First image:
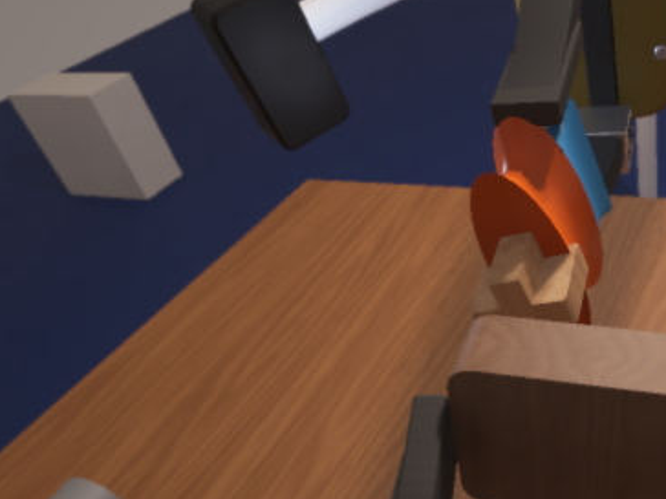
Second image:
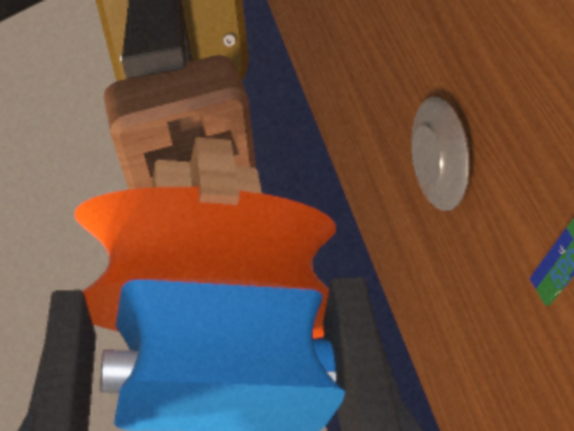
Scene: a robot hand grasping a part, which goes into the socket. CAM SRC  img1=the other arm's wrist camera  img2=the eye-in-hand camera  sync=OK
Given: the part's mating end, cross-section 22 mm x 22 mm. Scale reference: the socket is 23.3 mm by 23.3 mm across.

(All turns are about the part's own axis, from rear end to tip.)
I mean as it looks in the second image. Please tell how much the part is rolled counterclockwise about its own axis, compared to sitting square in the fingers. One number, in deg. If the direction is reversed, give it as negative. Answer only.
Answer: -12

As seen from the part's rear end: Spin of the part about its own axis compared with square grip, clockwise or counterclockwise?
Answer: clockwise
